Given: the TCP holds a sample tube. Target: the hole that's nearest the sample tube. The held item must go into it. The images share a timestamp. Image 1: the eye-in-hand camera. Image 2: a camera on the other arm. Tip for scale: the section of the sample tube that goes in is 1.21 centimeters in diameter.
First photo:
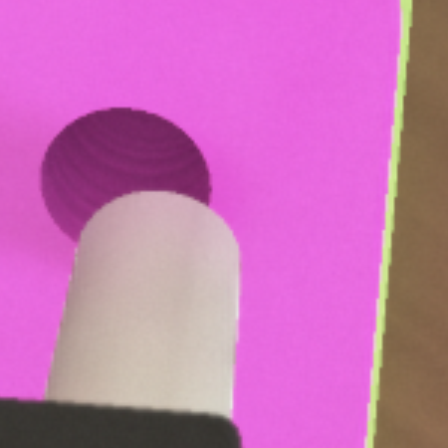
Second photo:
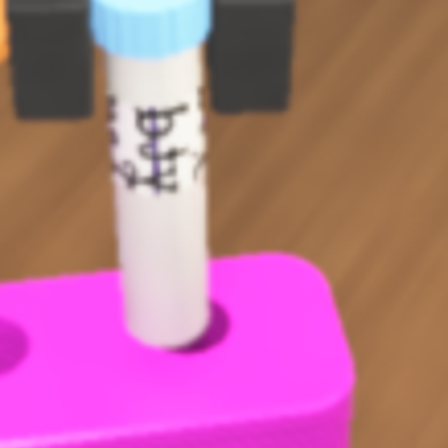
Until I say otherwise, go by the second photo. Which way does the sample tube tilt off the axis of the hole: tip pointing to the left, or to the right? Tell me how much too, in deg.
right, 1°
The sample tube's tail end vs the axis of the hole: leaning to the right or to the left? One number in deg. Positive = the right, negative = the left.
-1
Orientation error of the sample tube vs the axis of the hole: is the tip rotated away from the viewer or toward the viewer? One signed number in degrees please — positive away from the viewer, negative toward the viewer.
1
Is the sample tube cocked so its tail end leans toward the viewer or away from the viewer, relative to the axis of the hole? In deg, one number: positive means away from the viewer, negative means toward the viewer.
-1
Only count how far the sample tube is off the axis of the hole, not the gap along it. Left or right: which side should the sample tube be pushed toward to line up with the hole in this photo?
right
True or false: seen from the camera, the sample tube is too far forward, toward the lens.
True
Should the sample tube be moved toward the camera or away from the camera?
away from the camera
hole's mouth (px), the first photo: (125, 185)
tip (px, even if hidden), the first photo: (159, 255)
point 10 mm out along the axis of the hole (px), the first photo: (109, 252)
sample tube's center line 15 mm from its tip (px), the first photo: (142, 374)
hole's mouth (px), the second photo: (187, 323)
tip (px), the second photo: (166, 320)
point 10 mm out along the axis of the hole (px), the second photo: (186, 273)
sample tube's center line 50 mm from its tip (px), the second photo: (151, 38)
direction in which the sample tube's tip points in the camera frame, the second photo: [0.03, 0.78, 0.62]
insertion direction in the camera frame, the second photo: [0.01, 0.80, 0.60]
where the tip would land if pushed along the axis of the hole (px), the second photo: (167, 340)
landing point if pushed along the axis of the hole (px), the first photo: (164, 228)
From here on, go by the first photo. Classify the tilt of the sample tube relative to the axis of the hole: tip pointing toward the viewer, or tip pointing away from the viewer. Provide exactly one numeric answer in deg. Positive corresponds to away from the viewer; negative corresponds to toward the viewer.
-1
